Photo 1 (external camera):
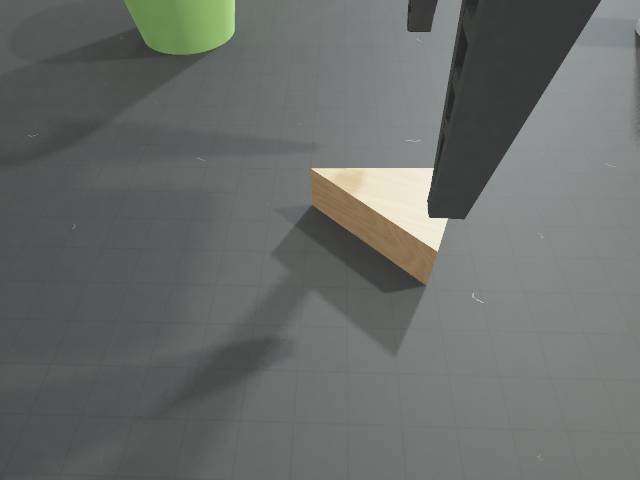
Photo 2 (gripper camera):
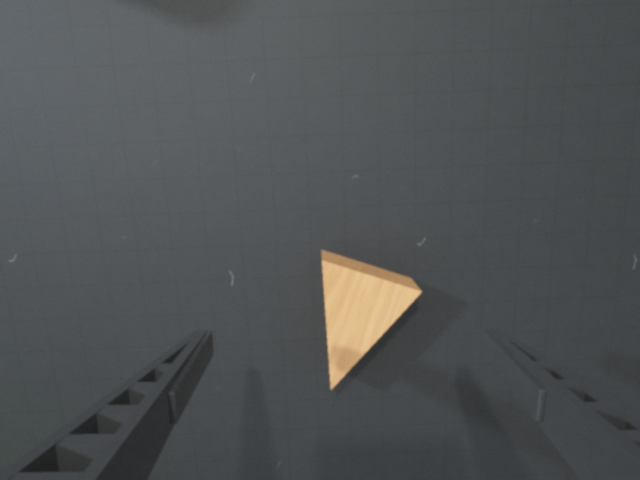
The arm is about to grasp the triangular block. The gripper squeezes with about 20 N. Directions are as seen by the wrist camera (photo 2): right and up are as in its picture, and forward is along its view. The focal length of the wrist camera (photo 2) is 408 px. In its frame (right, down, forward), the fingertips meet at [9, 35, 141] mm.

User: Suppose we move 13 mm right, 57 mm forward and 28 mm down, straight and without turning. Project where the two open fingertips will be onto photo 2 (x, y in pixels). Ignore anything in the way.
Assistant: [270, 371] and [459, 370]

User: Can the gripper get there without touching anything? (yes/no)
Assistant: yes

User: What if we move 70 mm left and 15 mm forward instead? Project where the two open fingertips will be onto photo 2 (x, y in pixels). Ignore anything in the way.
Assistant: [41, 332] and [281, 331]

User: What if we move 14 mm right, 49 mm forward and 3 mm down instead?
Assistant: [270, 322] and [467, 321]

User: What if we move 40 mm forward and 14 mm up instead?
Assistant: [236, 288] and [444, 287]

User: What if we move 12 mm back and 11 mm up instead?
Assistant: [203, 317] and [493, 315]

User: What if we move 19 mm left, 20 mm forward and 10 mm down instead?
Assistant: [178, 356] and [411, 354]

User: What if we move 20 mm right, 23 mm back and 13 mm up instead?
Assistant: [262, 317] and [579, 315]
